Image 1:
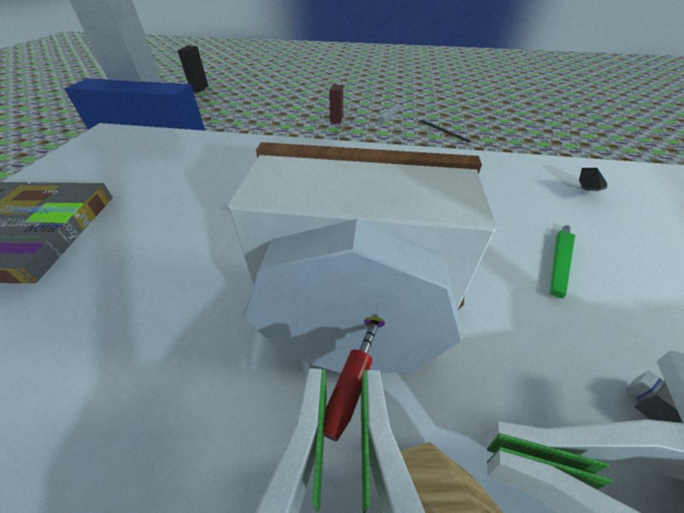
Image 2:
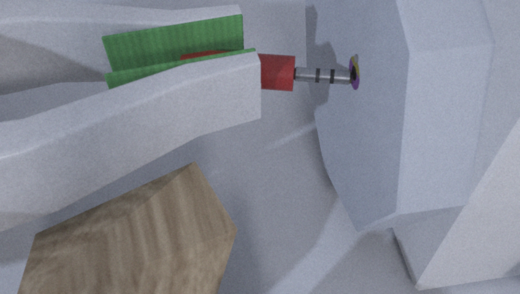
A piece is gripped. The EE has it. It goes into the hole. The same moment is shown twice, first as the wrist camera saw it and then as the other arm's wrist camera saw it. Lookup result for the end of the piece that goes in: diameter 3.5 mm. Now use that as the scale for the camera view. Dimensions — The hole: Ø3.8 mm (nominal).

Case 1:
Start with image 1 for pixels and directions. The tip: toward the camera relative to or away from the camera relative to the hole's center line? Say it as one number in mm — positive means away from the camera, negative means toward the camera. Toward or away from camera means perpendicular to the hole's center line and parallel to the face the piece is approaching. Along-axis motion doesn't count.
1.5

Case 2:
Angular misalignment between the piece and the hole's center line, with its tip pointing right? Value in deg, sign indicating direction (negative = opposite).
15.9
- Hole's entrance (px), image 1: [374, 322]
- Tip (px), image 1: [374, 325]
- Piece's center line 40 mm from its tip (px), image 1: [331, 429]
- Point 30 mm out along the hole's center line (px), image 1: [369, 402]
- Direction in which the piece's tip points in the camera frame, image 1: [0.39, -0.66, 0.64]
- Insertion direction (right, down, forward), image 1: [0.12, -0.71, 0.69]
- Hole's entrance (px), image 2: [354, 73]
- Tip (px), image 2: [351, 77]
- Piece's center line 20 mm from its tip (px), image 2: [269, 72]
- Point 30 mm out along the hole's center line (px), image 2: [230, 87]
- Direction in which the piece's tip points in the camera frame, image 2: [0.99, 0.09, -0.09]
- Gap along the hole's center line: 0.5 mm
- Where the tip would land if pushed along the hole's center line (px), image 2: [353, 77]
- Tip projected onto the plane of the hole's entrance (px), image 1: [374, 324]
